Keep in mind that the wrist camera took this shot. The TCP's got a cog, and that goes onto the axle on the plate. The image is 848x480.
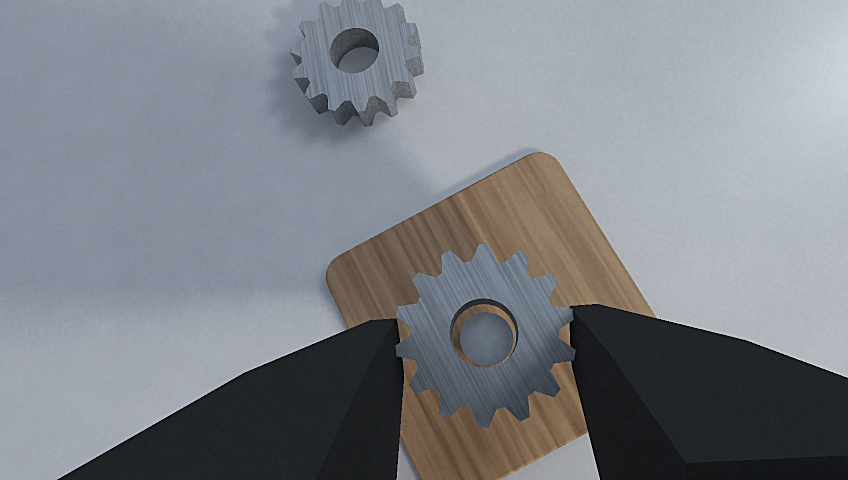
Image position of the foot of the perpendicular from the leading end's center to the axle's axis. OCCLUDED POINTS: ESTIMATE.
[486, 338]

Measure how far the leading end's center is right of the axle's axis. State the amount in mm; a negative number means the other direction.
-0.5

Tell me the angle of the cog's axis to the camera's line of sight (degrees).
4°

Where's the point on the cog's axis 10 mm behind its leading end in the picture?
[483, 332]

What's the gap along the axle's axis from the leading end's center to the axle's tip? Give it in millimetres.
Can't tell exactly from nearly end-on: roughly 0 to 14 mm. A side view would help.

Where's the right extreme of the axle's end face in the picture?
[513, 338]

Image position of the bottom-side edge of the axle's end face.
[487, 366]

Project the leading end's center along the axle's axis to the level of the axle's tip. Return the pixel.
[484, 336]

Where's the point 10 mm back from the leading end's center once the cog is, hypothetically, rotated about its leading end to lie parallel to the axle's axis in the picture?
[483, 332]

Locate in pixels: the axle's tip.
[486, 338]

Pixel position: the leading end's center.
[484, 335]
